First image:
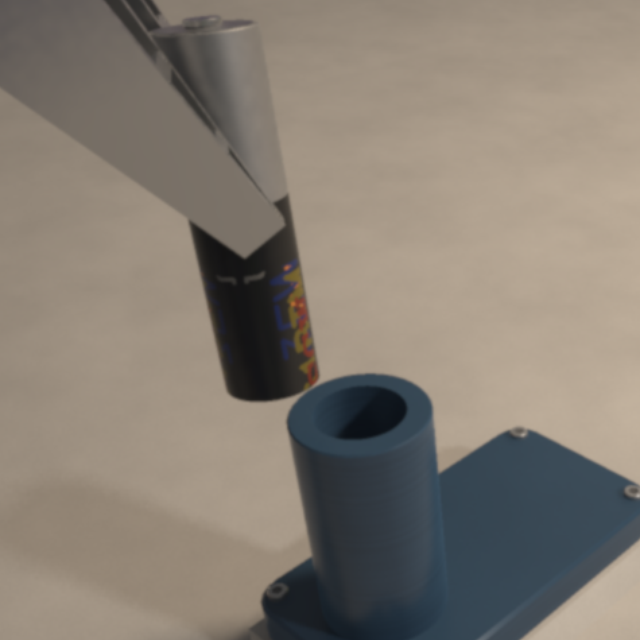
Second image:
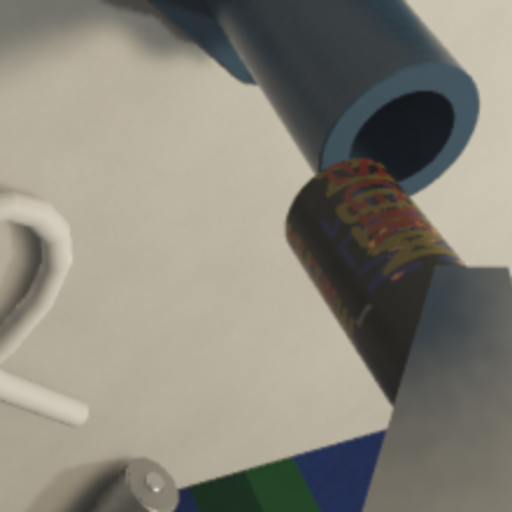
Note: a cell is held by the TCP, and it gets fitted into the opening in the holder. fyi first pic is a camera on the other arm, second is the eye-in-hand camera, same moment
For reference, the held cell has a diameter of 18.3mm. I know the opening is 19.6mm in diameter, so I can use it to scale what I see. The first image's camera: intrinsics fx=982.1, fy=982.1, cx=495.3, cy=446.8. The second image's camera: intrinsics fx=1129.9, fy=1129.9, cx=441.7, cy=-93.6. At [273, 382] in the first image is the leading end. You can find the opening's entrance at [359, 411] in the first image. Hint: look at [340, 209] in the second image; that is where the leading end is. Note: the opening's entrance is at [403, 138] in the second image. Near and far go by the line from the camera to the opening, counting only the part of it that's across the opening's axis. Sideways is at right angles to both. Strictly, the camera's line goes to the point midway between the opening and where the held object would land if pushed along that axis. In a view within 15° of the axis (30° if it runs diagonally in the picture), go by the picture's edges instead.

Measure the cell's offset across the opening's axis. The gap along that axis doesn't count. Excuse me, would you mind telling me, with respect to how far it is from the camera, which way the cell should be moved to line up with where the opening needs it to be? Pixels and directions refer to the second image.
Farther from the camera
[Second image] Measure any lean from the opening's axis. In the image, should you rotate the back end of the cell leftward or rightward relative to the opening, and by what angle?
Leftward, 3°
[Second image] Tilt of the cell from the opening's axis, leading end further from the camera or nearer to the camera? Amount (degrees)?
further, 7 degrees
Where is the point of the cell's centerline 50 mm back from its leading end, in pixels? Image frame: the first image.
[221, 120]
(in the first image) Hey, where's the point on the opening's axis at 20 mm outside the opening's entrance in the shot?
[348, 326]
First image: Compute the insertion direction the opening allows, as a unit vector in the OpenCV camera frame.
[0.03, 0.80, 0.60]
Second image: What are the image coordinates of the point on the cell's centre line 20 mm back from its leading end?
[402, 294]
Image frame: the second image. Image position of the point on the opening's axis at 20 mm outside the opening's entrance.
[465, 223]
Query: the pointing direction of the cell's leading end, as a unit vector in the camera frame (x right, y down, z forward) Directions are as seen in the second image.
[-0.49, -0.37, 0.79]
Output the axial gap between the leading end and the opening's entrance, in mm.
9.7 mm
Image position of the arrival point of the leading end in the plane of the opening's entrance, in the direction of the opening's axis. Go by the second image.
[313, 167]
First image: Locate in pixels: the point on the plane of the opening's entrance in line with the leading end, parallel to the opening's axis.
[281, 422]
